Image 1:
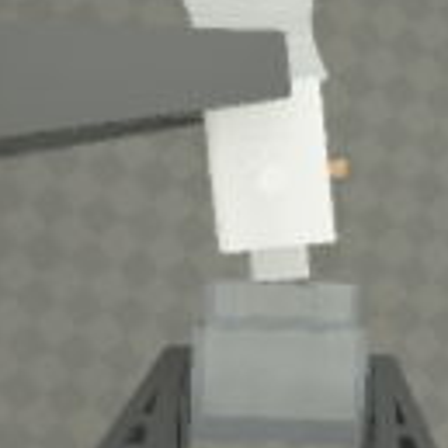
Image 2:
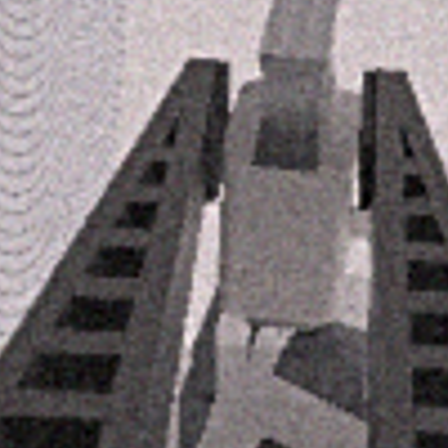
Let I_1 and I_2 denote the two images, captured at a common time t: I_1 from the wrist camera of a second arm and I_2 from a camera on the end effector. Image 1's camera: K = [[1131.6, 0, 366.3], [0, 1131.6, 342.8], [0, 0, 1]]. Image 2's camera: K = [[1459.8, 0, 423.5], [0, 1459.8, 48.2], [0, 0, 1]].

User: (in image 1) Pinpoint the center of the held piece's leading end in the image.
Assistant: (280, 277)

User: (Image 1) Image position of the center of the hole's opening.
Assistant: (283, 283)

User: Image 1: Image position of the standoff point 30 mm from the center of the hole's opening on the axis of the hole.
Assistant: (290, 96)

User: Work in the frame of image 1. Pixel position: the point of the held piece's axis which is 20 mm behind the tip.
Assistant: (266, 154)

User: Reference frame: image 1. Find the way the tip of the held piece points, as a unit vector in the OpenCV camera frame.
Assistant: [0.10, 0.98, 0.15]

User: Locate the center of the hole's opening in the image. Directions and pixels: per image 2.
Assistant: (292, 312)

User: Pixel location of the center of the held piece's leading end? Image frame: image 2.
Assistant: (281, 307)

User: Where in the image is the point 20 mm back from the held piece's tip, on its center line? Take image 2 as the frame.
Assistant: (290, 188)

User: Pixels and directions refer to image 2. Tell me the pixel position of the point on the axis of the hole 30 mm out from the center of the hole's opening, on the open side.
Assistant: (297, 113)

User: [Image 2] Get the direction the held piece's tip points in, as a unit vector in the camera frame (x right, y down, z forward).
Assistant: [-0.10, 0.86, 0.50]

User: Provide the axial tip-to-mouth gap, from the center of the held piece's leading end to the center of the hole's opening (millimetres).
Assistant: 0.9 mm

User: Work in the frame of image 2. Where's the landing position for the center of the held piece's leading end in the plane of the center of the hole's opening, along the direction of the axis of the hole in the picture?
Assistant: (281, 313)

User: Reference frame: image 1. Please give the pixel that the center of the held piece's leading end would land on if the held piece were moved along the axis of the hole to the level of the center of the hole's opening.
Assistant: (280, 283)

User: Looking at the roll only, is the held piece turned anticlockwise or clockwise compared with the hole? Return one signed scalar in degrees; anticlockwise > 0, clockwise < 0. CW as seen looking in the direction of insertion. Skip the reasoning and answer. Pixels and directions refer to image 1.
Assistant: 3

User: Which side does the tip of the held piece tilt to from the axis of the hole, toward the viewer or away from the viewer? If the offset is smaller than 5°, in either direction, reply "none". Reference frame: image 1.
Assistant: none

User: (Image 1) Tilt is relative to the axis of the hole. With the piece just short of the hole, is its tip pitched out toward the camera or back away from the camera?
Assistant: Back away from the camera

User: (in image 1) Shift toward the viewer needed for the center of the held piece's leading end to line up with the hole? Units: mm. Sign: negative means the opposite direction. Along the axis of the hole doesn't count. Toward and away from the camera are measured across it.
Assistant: 1.4

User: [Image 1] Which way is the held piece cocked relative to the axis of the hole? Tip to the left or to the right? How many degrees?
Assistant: Right, 8°

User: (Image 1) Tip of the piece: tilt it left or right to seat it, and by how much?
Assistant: Left by 8°

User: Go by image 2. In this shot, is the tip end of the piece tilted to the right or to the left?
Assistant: It's tilted to the left.
